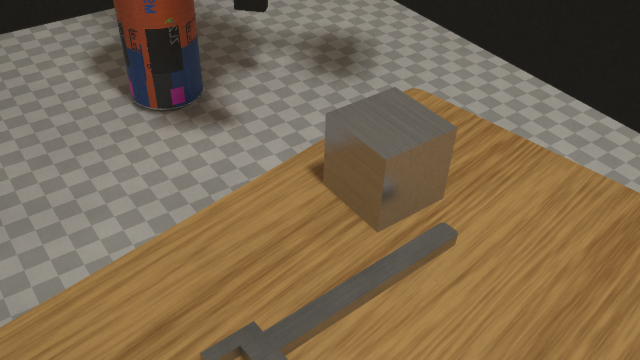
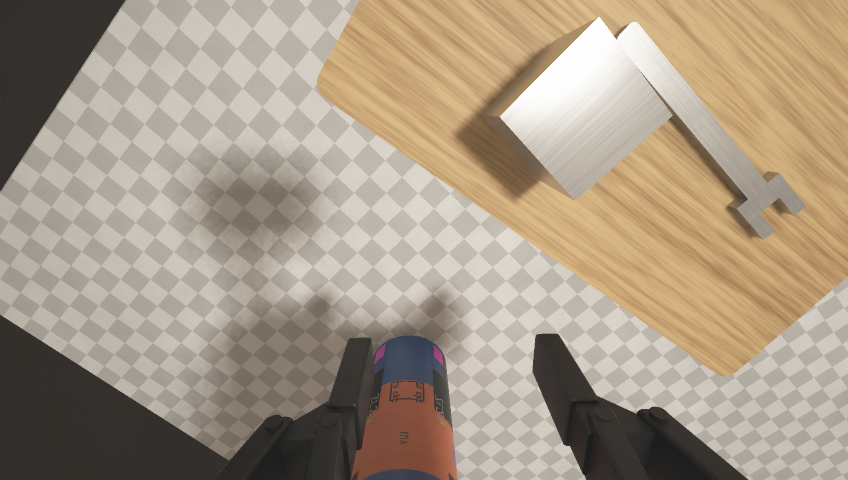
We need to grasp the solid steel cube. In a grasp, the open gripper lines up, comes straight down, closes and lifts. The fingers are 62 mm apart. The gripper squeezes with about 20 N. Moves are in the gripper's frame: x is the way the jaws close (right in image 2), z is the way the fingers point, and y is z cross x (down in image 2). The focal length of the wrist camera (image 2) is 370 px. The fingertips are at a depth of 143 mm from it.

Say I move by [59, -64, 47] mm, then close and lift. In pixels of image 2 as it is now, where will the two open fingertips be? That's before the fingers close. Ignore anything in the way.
[508, 169] and [646, 166]

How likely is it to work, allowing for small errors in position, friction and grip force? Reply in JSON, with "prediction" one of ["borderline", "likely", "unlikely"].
{"prediction": "unlikely"}
